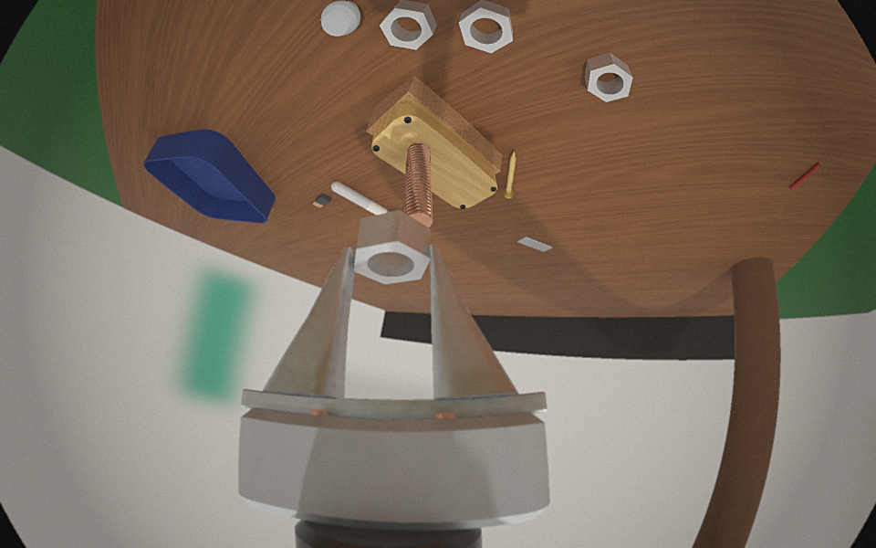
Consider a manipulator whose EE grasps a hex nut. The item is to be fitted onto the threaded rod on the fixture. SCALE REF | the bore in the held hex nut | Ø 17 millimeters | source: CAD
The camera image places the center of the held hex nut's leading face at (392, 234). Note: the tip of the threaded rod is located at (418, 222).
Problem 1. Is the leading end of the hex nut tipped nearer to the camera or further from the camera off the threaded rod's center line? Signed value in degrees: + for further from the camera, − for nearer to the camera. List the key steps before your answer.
If it were straight, the hex nut would be seen about 55° from end-on
It's seen about 53° from end-on
Its back end leans 55 - 53 = 2° nearer to the camera, so its leading end points further from the camera
Answer: +2

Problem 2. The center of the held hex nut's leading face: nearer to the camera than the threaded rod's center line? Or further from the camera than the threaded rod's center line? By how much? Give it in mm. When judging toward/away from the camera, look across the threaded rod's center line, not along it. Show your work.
Leading end at (392, 234), threaded rod at (418, 222)
Gap along the axis ≈ 32.1 mm
Pushed straight on, it lands at (396, 176)
Its miss has a component of 46.0 px nearer to the camera
Scale that way ≈ 1.35 px/mm
Offset = 46.0 / 1.35 = 34.1 mm
Answer: 34.1 mm nearer

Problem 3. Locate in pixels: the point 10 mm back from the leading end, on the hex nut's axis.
(391, 256)

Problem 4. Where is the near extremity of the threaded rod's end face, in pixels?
(418, 214)

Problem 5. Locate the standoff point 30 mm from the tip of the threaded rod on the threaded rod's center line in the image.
(418, 272)

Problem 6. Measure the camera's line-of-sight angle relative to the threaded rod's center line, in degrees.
53
